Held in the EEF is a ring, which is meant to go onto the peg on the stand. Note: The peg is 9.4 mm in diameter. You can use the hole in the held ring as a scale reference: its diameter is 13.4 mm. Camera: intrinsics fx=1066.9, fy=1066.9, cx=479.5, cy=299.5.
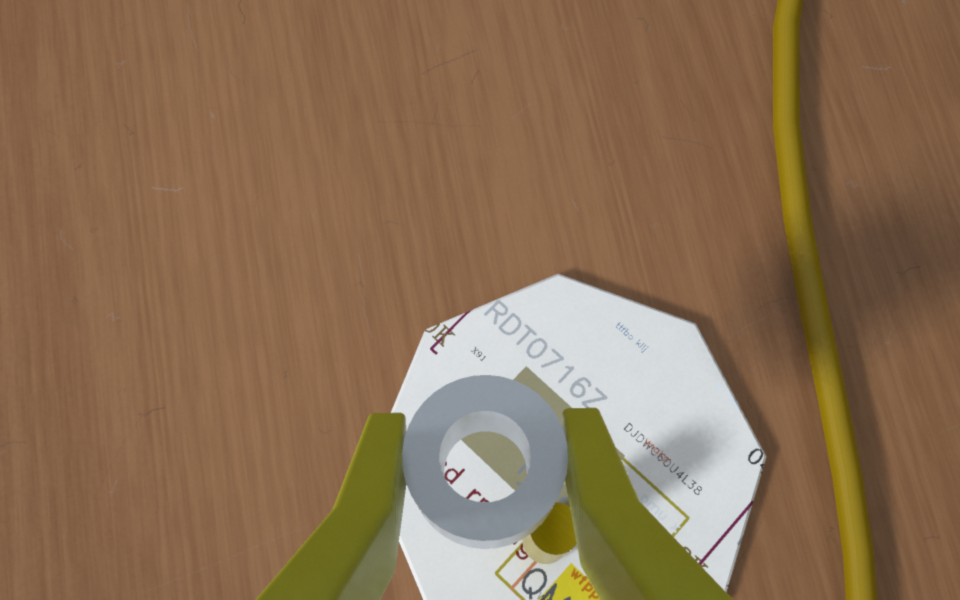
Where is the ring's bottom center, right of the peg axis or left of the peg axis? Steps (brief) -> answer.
Bottom at [485, 472], peg at [555, 528]
Gap along the axis ≈ 23.8 mm
Pushed straight on, it lands at [482, 492]
Its miss has a component of 72.8 px left
Scale that way ≈ 5.48 px/mm
Offset = 72.8 / 5.48 = 13.3 mm
=> left

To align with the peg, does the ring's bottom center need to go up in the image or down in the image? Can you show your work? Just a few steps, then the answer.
Bottom at [485, 472], peg at [555, 528]
Gap along the axis ≈ 23.8 mm
Pushed straight on, it lands at [482, 492]
Its miss has a component of 35.8 px up in the image
Scale that way ≈ 5.55 px/mm
Offset = 35.8 / 5.55 = 6.5 mm
=> down

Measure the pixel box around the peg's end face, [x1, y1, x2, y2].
[529, 502, 581, 554]

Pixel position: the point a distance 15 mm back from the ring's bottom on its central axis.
[485, 458]

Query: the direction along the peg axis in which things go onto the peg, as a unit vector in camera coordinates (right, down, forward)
[-0.02, 0.31, 0.95]

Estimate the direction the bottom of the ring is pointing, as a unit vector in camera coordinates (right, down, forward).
[0.01, 0.29, 0.96]

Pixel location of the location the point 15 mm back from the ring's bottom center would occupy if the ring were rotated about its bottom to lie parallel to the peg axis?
[487, 456]
